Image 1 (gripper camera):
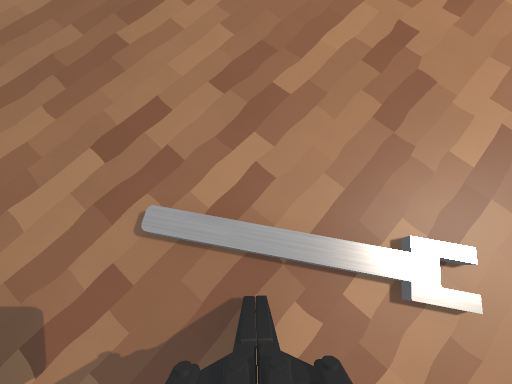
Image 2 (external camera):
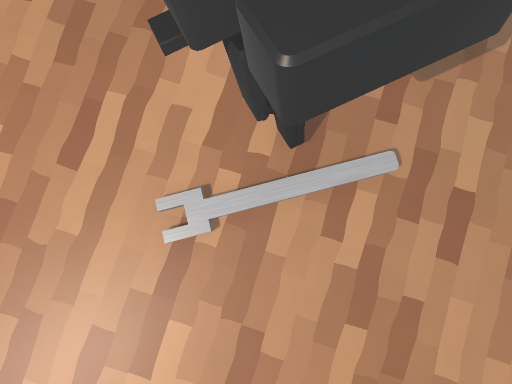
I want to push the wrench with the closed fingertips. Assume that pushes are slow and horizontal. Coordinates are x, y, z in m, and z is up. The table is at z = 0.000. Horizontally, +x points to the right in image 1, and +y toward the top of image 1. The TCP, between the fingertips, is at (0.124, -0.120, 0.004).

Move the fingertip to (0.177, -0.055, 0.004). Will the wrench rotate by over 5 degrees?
Yes.

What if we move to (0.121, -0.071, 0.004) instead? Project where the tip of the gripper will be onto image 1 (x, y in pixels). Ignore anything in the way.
(251, 221)

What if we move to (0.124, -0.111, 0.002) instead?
(255, 300)

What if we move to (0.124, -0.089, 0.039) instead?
(256, 248)

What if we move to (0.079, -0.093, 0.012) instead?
(164, 261)

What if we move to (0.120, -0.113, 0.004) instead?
(247, 304)
